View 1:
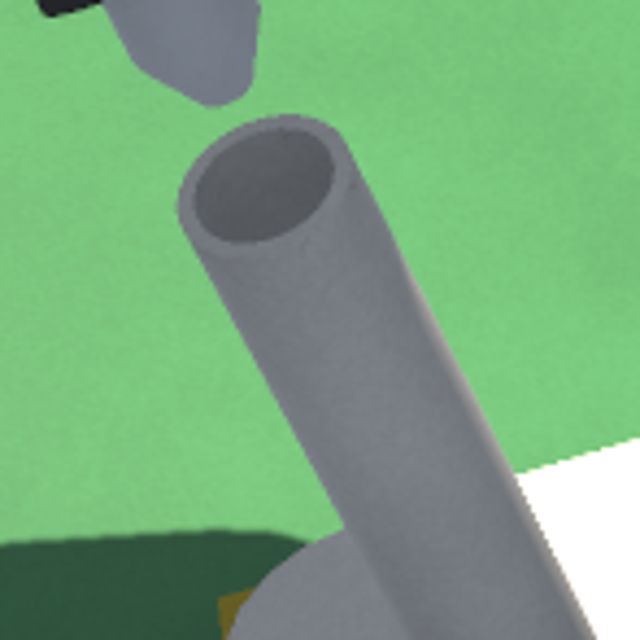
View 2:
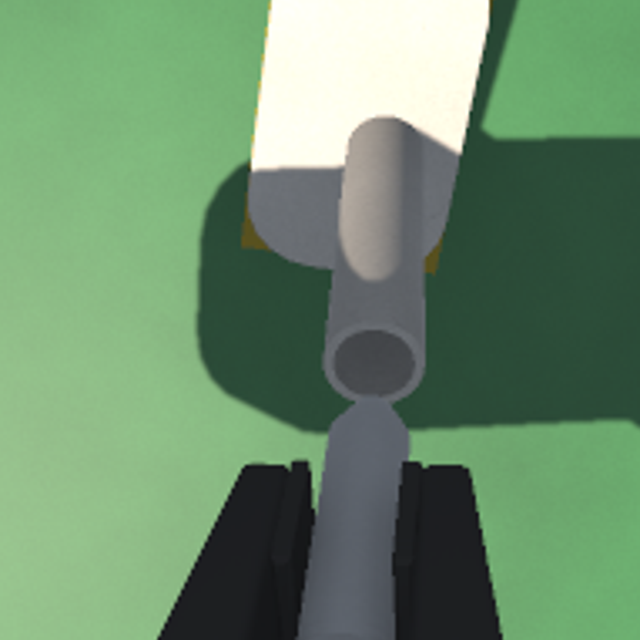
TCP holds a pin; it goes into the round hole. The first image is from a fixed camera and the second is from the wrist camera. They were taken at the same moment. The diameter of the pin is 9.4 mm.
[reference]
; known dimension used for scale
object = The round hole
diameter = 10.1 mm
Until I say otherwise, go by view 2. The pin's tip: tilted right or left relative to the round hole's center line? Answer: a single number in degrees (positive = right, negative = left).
+2

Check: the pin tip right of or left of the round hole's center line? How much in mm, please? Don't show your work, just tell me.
0.1 mm right

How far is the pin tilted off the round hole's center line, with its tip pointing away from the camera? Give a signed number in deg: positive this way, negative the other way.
0

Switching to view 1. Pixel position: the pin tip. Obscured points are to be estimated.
(223, 83)

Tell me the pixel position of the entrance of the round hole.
(263, 185)

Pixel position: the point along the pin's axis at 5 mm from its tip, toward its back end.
(197, 33)

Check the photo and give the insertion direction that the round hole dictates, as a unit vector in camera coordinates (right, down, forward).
[0.43, 0.62, 0.65]

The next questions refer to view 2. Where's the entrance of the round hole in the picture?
(374, 364)

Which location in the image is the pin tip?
(372, 410)

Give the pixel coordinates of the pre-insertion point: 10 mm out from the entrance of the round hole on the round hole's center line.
(371, 413)

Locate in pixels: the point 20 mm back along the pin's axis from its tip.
(359, 526)

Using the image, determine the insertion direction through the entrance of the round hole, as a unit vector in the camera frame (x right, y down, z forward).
[-0.02, -0.63, 0.77]

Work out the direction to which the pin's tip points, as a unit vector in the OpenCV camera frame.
[0.03, -0.63, 0.77]

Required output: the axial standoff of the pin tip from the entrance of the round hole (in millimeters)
10.5

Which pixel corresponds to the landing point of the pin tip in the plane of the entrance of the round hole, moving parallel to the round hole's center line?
(375, 358)

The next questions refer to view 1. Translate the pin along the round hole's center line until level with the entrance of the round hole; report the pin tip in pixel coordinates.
(274, 182)

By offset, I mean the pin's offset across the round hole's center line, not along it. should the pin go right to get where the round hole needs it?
no

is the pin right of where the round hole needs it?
yes
